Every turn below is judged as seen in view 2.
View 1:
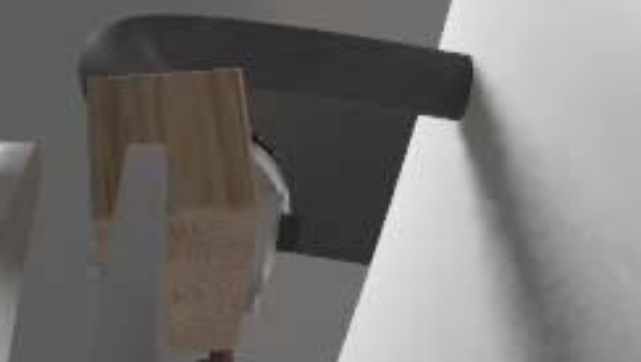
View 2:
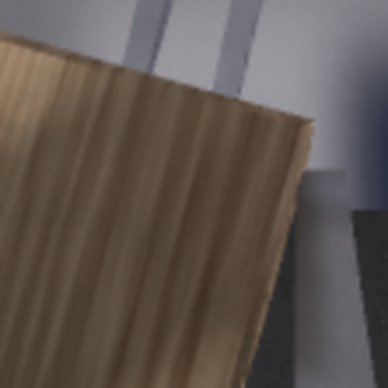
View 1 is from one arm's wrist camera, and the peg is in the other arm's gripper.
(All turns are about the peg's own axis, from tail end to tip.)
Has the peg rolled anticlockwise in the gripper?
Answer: no
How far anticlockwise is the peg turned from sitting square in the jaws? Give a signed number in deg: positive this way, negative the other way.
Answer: -16.0
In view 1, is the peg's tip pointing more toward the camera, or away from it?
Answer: toward
